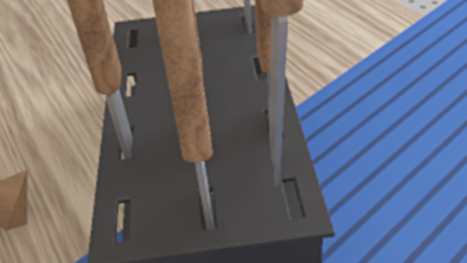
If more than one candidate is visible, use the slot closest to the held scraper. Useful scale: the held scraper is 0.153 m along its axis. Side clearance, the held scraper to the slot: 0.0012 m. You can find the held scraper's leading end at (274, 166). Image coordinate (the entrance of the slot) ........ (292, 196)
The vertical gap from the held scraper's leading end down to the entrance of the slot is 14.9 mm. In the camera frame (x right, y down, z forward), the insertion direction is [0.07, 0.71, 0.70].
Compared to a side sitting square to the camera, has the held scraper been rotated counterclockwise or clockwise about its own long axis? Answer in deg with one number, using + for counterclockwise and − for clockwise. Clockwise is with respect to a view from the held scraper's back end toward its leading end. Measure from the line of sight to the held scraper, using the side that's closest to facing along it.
7
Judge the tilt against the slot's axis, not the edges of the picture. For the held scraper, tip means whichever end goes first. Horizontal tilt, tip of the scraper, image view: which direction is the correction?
Right
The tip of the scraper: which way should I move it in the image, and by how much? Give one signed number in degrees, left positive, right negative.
-2°
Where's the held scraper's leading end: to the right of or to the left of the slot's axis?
Left
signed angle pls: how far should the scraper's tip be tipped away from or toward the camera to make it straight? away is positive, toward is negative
-13°
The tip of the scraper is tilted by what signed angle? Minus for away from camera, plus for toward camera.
-13°
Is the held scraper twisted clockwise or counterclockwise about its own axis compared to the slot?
Clockwise
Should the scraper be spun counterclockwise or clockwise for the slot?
Counterclockwise
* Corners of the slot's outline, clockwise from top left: (281, 177), (293, 176), (303, 215), (291, 217)
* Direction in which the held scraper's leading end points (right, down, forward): [0.04, 0.52, 0.85]
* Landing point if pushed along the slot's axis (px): (275, 196)
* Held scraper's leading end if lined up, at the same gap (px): (292, 166)
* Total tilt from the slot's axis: 14°
